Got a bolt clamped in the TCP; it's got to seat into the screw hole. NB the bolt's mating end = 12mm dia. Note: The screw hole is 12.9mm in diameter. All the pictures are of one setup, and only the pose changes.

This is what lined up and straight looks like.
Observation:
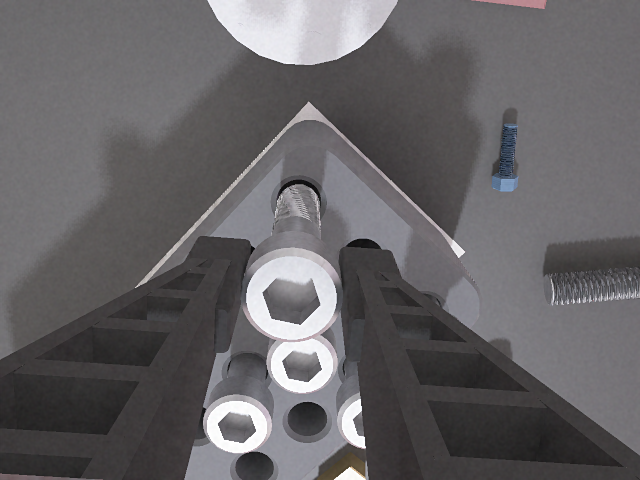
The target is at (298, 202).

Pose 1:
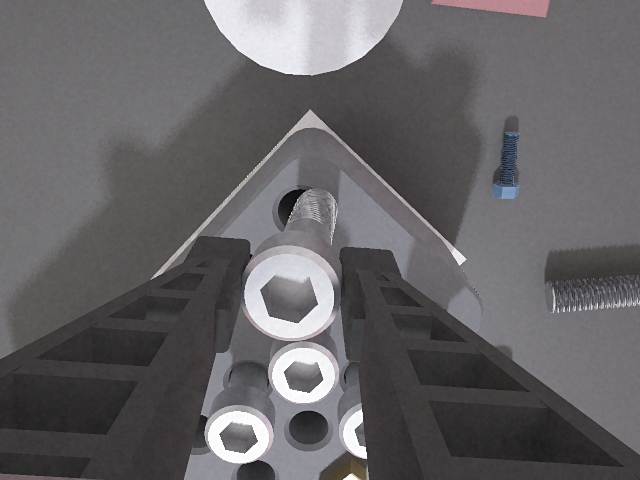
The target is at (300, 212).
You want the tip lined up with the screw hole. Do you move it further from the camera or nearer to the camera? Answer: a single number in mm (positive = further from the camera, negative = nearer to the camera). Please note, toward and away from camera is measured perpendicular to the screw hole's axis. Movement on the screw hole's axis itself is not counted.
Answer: 2
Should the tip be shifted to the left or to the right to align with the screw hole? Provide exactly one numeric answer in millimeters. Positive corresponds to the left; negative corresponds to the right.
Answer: 5
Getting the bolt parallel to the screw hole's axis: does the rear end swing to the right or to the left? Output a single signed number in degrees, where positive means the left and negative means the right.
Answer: -4.8
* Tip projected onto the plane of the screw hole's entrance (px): (316, 207)
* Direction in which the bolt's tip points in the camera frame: [0.07, -0.29, 0.96]

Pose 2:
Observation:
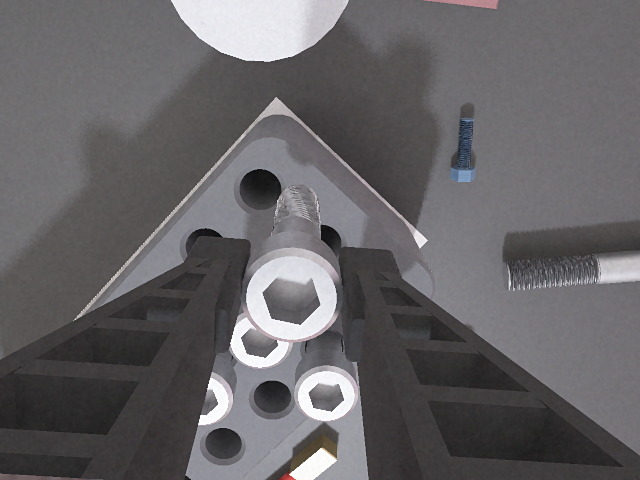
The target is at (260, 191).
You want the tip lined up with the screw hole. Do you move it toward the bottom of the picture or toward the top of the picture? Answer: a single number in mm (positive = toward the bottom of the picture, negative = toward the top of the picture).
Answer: -1
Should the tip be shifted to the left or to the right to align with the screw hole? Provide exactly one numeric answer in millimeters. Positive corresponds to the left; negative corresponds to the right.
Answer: 12
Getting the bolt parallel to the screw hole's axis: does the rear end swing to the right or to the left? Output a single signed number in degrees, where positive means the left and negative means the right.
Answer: 0.0
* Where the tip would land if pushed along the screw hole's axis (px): (299, 192)
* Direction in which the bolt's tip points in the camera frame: [-0.01, -0.31, 0.95]

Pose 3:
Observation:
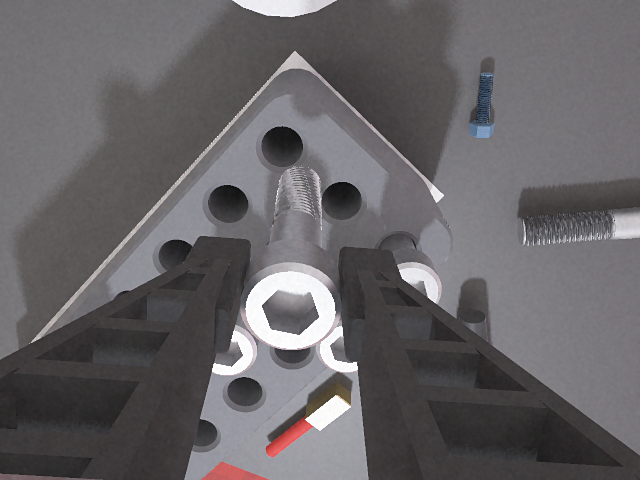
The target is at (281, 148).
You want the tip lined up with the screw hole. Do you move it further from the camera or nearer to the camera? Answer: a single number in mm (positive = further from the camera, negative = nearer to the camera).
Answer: -4
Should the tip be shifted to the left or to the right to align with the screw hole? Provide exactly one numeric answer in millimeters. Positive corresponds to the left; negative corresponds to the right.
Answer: 7
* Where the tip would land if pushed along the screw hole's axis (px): (301, 165)
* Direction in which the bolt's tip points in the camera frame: [0.00, -0.42, 0.91]

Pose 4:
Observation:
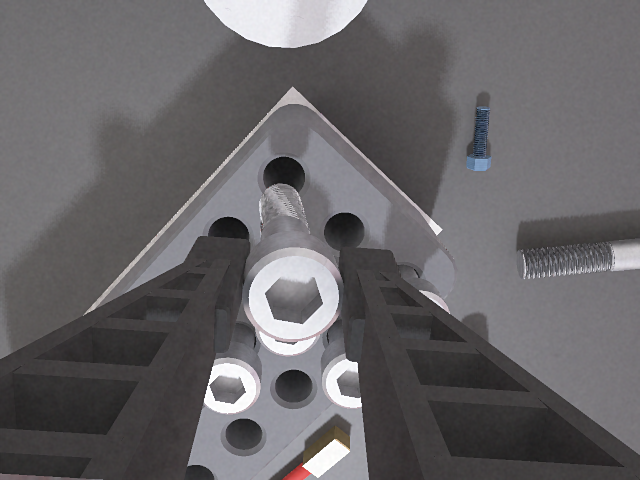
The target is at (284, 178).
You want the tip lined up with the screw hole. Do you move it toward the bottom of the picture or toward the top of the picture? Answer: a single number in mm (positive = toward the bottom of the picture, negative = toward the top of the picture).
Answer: -4
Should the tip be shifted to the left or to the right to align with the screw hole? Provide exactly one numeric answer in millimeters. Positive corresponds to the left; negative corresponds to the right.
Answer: -1
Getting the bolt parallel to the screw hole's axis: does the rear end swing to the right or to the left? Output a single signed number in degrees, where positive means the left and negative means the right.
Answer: 3.2
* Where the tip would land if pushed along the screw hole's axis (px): (281, 191)
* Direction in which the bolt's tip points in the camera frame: [-0.10, -0.31, 0.95]
